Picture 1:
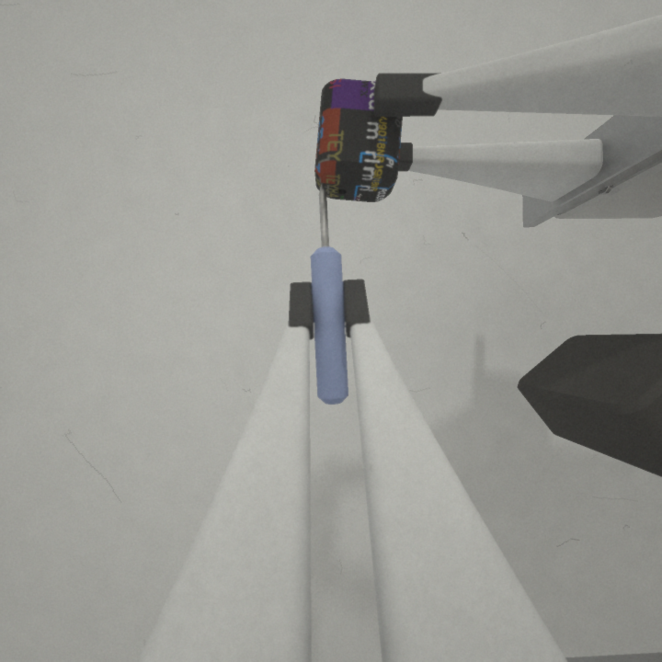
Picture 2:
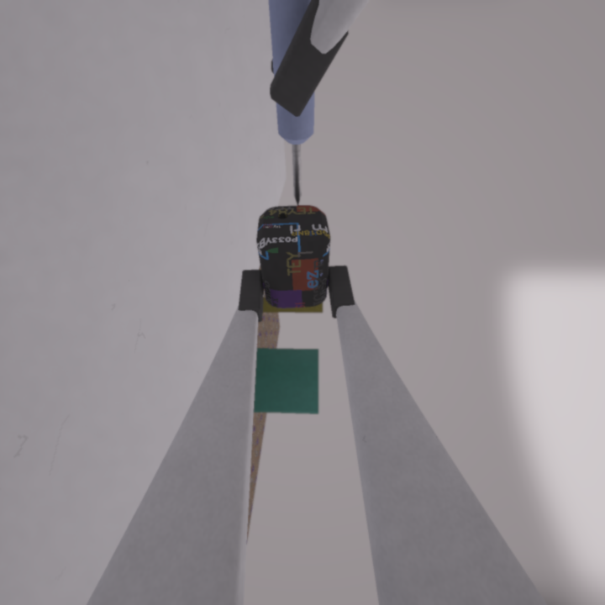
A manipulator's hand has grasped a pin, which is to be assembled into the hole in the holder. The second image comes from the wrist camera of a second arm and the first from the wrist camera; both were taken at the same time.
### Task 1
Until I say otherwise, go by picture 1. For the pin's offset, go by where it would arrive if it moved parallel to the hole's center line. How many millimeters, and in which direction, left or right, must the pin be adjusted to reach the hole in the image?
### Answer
6.0 mm, right
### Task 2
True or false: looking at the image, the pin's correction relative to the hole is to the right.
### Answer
True
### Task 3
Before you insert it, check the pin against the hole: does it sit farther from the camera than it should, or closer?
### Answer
Closer
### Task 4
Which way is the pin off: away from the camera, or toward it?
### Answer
toward
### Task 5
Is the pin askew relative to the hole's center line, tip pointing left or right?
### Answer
Left
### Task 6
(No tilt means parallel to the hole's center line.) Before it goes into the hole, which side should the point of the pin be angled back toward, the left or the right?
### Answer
It should be angled back toward the right.
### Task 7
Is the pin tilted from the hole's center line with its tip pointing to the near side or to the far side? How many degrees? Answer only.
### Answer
Far side, 0.4°
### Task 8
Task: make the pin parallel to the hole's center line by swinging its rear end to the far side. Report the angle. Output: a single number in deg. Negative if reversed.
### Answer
0.4
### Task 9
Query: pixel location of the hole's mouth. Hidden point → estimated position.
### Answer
(341, 191)
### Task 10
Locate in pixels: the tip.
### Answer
(322, 182)
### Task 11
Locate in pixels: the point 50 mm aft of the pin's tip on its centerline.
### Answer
(330, 353)
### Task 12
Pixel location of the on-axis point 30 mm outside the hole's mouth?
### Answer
(333, 288)
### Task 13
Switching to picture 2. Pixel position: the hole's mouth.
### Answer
(282, 216)
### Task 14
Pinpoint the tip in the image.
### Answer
(297, 205)
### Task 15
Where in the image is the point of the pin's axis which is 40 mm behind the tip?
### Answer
(293, 31)
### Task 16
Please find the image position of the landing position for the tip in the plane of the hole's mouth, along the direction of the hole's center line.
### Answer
(297, 205)
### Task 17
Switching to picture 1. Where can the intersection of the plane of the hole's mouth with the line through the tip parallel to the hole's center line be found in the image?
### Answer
(322, 182)
